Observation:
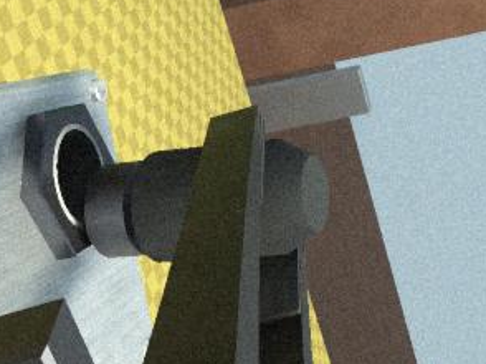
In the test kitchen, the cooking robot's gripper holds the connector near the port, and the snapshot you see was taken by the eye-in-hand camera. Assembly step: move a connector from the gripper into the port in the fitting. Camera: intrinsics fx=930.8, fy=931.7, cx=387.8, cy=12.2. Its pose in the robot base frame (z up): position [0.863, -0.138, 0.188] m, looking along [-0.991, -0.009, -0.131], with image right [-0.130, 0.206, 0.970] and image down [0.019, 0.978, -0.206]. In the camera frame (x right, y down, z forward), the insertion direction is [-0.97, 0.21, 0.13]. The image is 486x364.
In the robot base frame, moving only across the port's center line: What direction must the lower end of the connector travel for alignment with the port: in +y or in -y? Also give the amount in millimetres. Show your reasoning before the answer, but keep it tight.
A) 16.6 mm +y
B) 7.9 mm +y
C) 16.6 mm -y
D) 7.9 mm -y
Move down in the image ≈ -7.6 mm, along [0.12, 0.99, 0.00]
Move away from the camera ≈ -3.4 mm, along [-0.99, 0.12, 0.00]
y: -7.6 × 0.99 + -3.4 × 0.12 = -7.9 mm
Final answer: D
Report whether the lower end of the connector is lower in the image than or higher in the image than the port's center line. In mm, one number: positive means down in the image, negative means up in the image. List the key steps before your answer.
Tip at (100, 211), port at (81, 176)
Gap along the axis ≈ 1.2 mm
Pushed straight in, it lands at (94, 212)
Its miss has a component of 38.2 px down in the image
Scale that way ≈ 5.02 px/mm
Offset = 38.2 / 5.02 = 7.6 mm
Final answer: 7.6
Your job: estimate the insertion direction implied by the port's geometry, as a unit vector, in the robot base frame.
[0.00, 0.00, -1.00]
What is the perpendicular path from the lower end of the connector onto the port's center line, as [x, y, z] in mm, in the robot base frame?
[2.5, -8.0, 0.0]
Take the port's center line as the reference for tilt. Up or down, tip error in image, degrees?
Up 5°
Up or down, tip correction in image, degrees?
Down 5°
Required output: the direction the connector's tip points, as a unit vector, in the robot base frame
[-0.15, -0.07, -0.99]
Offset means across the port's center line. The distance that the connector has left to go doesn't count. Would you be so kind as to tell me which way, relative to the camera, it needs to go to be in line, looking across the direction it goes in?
Toward the camera
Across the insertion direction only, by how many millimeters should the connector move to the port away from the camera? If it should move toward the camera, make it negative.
-3.4 mm
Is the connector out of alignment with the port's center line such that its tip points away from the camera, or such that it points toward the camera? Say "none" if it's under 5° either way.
Away
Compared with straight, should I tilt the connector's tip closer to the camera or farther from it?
Closer to the camera.
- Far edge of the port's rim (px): (102, 172)
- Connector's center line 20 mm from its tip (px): (188, 203)
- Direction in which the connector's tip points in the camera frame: [-0.95, 0.13, 0.28]
